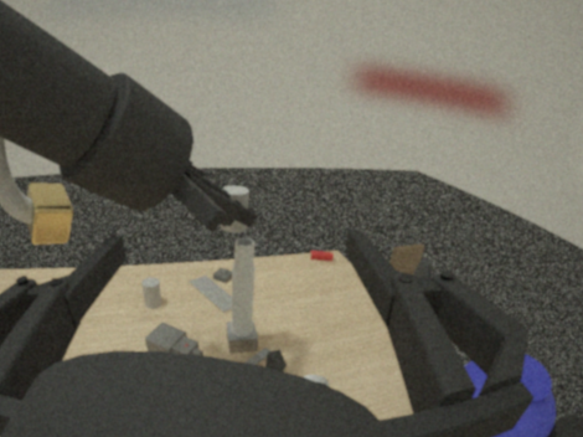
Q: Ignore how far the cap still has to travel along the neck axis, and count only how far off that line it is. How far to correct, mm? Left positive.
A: -9.6 mm

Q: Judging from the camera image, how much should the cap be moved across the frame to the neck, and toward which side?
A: 9.6 mm toward the right

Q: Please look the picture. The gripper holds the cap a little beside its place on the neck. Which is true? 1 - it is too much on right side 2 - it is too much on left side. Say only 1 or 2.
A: 2

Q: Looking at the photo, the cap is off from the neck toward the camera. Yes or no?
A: Yes

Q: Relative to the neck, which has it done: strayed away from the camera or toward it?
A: toward

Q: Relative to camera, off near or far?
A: Near
